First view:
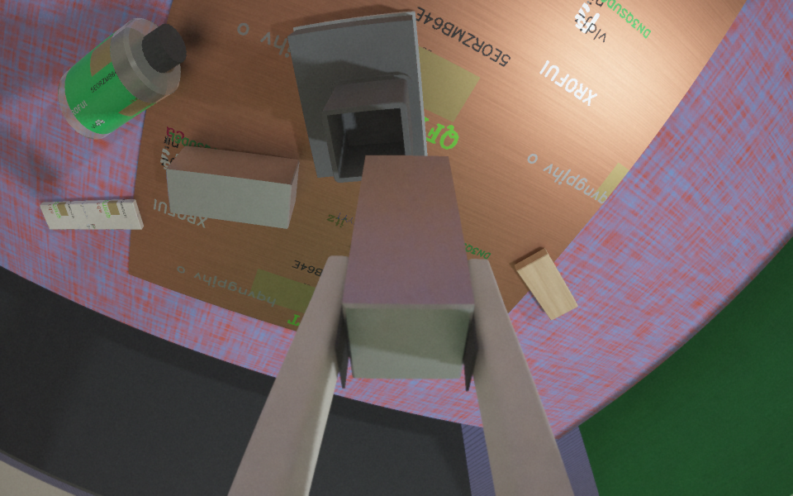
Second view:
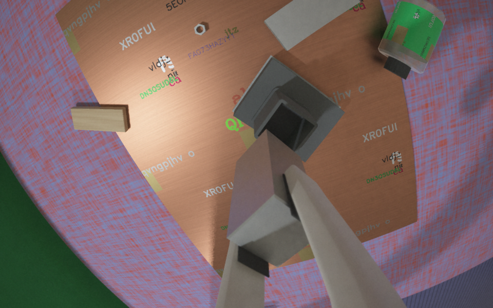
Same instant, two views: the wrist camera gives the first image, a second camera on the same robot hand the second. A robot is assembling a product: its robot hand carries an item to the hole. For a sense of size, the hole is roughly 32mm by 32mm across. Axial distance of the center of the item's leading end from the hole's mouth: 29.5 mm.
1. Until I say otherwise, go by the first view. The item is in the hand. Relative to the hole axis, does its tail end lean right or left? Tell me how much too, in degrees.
right, 1.2°
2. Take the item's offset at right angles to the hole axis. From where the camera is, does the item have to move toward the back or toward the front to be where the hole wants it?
front
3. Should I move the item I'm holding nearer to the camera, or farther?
I should move it nearer.
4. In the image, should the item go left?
Yes
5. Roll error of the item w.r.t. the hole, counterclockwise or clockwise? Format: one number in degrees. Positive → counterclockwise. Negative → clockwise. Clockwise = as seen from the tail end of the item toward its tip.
-6.0
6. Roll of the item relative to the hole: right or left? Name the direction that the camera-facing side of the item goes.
right
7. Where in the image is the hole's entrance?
(368, 144)
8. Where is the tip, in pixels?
(406, 189)
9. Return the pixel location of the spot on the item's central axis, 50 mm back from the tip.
(407, 277)
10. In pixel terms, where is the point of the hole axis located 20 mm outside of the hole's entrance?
(363, 165)
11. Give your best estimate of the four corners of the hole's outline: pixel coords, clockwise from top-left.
(326, 115), (400, 107), (407, 172), (339, 178)
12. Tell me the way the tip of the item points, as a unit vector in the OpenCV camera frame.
[0.01, -0.63, 0.78]
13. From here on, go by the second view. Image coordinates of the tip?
(268, 158)
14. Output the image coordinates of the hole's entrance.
(286, 130)
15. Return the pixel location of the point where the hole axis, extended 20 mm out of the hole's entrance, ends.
(290, 140)
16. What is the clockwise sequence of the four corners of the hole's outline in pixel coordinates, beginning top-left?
(281, 102), (314, 125), (290, 156), (257, 135)
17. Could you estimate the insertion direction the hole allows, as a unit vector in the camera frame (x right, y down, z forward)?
[0.00, -0.41, 0.91]
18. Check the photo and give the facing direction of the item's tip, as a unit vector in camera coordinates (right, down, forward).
[0.02, -0.42, 0.91]
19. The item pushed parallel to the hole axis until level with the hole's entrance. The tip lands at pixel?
(265, 142)
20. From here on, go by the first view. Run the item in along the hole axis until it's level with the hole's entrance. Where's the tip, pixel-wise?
(407, 155)
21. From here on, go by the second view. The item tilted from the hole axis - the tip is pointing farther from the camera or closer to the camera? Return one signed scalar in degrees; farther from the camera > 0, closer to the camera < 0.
-0.7
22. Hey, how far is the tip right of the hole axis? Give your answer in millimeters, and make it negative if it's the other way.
-17.7
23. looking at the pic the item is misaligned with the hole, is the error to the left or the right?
to the left
